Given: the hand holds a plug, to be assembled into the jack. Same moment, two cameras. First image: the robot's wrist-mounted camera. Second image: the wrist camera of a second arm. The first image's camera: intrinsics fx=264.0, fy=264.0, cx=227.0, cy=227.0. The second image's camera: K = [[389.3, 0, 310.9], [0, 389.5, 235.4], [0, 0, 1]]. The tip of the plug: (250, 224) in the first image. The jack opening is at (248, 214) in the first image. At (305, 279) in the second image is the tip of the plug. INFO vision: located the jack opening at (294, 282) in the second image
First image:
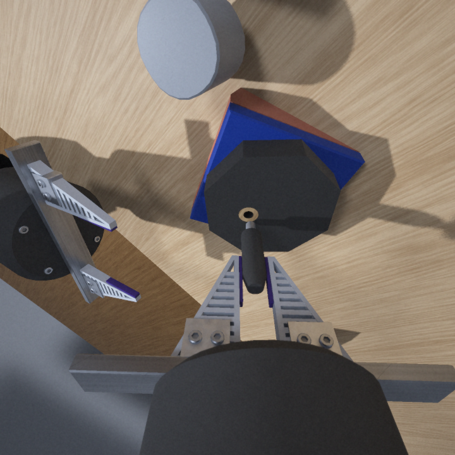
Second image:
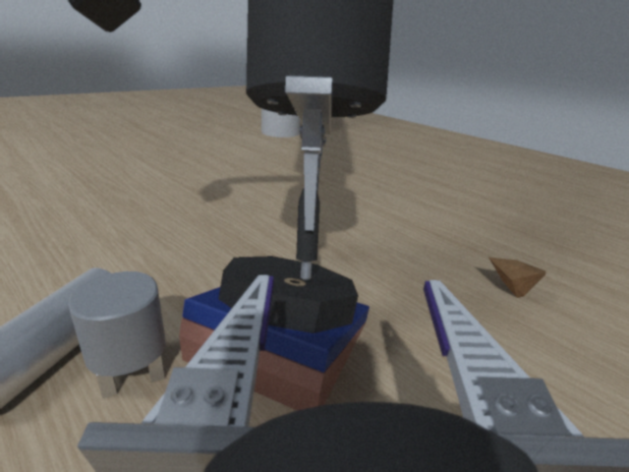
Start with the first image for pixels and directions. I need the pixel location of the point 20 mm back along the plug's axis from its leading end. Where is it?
(252, 246)

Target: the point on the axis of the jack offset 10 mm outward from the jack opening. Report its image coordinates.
(248, 227)

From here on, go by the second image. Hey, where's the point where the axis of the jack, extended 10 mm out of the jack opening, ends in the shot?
(298, 264)

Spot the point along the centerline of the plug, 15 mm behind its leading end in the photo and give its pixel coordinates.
(306, 251)

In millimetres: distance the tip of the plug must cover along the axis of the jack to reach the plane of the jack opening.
2.3 mm

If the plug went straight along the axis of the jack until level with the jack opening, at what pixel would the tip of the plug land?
(304, 283)

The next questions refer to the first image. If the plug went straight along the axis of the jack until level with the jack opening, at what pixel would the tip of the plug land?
(250, 221)

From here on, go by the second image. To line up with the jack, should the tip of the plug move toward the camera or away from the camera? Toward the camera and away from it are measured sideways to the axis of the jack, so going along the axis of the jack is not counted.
toward

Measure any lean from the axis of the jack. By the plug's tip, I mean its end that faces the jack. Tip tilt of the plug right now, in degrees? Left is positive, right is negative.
-9°

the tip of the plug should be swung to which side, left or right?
left

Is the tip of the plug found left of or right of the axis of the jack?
right

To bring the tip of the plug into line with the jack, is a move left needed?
yes
